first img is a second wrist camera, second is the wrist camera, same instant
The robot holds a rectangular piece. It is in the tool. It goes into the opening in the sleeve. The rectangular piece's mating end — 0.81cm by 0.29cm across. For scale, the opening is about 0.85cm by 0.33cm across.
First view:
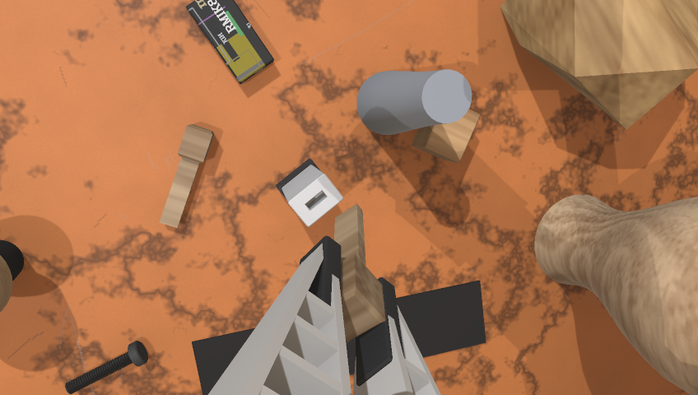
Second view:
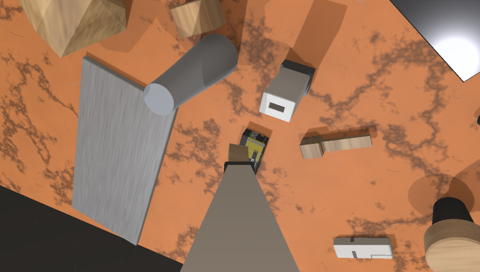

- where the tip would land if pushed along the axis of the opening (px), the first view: (326, 192)
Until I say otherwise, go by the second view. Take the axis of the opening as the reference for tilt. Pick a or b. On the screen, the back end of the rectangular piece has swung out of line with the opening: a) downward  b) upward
b
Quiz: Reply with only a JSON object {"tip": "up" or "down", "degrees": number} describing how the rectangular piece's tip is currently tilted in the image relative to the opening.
{"tip": "down", "degrees": 4}
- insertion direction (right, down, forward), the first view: [-0.20, -0.15, 0.97]
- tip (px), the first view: (348, 214)
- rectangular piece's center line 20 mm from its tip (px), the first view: (349, 251)
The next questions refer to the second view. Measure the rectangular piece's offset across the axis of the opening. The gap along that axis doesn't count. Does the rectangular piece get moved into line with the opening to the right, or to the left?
right
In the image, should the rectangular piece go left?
No
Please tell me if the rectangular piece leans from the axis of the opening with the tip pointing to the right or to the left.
left
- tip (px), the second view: (238, 147)
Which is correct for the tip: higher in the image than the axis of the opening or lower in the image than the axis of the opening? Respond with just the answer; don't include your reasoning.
higher
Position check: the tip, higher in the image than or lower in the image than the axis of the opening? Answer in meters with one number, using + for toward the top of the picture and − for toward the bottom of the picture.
+0.0008
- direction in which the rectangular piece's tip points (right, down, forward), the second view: [0.00, -0.46, 0.89]
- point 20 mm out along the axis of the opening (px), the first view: (323, 209)
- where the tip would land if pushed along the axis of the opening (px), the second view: (267, 104)
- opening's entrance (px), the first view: (316, 200)
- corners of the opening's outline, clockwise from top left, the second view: (269, 102), (284, 107), (283, 112), (268, 107)
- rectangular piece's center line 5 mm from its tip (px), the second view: (238, 153)
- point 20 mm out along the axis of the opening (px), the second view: (265, 124)
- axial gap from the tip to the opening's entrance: 0.0450 m
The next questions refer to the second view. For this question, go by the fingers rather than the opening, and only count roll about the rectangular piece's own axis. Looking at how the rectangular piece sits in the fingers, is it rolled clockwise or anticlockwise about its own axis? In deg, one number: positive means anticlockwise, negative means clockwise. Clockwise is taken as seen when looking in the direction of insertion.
-11
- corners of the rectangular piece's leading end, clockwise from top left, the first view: (335, 217), (356, 203), (362, 210), (340, 224)
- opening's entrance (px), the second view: (276, 107)
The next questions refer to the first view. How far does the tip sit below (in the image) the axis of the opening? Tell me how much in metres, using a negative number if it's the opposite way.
-0.0031
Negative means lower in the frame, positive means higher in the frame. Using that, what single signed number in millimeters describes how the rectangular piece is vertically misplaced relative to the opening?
+3.1 mm
